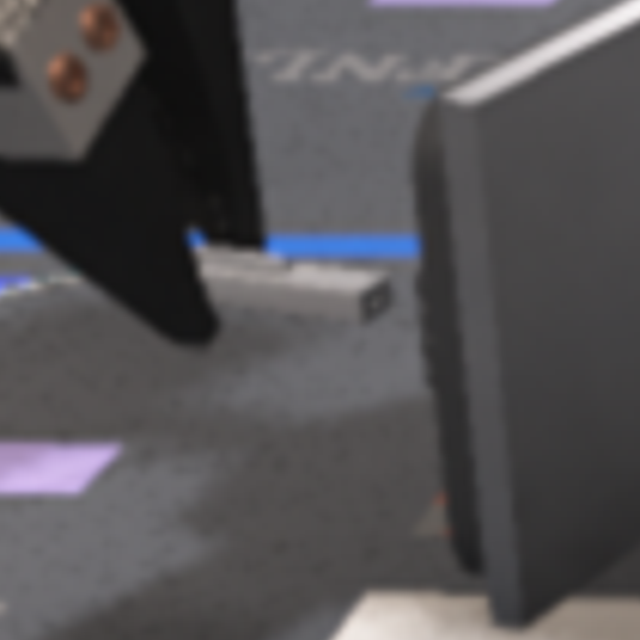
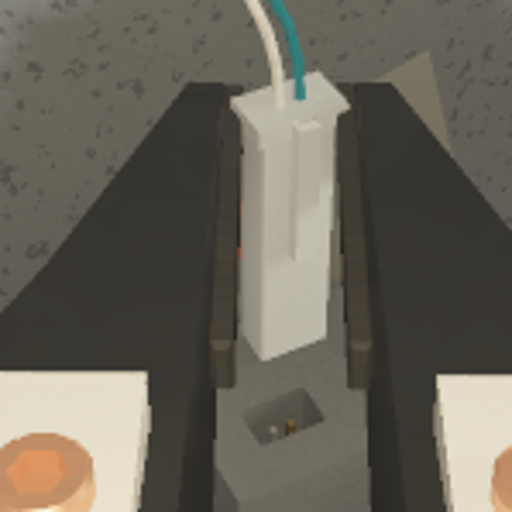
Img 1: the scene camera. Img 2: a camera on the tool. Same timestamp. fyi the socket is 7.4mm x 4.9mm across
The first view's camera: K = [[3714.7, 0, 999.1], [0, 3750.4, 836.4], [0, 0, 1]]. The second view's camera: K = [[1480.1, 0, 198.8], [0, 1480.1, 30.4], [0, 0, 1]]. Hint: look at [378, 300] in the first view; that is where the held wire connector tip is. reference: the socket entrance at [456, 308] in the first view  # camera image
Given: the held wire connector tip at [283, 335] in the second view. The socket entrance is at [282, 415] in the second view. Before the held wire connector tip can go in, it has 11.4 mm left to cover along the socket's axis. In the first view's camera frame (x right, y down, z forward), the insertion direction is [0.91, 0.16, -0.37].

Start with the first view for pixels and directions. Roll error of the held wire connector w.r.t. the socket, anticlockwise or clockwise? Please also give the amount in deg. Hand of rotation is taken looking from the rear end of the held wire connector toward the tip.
0°
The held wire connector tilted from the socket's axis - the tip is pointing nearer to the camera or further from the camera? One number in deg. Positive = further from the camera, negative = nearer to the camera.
0
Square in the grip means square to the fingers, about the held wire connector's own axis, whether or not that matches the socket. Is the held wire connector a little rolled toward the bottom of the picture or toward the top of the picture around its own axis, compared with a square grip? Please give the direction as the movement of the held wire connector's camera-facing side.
Up
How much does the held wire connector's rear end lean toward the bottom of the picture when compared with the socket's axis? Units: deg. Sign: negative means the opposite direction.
0
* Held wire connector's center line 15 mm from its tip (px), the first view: [277, 287]
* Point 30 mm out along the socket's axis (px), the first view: [253, 283]
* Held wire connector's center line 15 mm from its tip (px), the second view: [286, 218]
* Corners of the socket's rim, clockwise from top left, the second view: [238, 411], [302, 385], [326, 420], [261, 447]
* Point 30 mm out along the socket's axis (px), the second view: [288, 189]
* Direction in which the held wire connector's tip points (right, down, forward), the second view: [0.02, 0.81, 0.58]
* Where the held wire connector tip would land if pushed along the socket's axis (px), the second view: [281, 414]
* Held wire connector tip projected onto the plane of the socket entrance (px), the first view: [456, 310]
